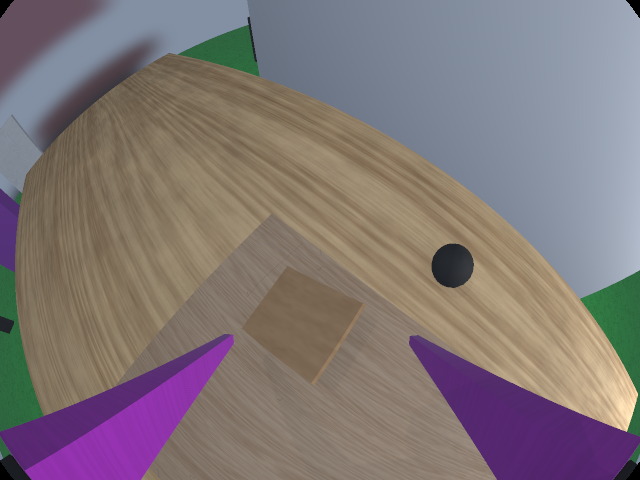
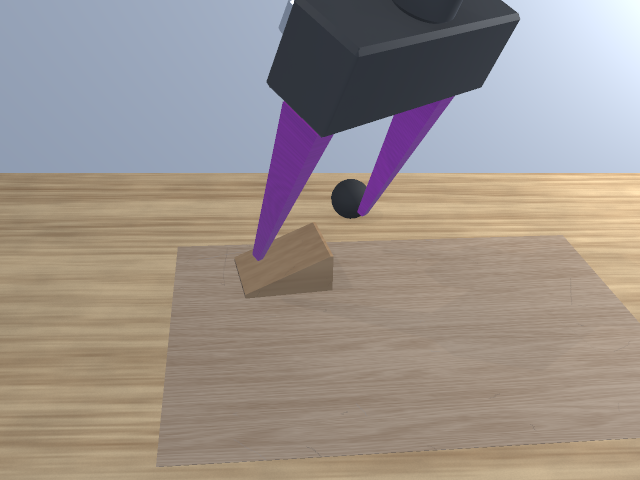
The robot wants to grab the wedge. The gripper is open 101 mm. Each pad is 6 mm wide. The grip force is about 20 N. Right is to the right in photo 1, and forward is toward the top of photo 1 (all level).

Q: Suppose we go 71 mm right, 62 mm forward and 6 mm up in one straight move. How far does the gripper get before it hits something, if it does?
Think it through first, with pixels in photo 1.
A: Path of the gripper's tip: (321, 343) to (430, 238)
Height above the table: 34 mm to 40 mm
Nothing is in the way.
Answer: All the way
